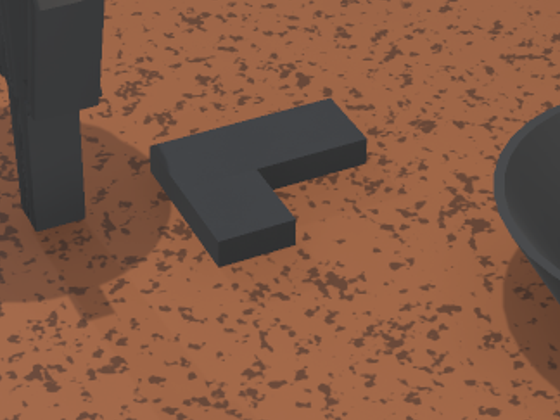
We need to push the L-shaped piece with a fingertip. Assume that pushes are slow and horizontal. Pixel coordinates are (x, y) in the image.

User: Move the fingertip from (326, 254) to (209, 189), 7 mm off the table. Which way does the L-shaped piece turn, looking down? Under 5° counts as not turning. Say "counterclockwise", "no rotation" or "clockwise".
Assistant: clockwise
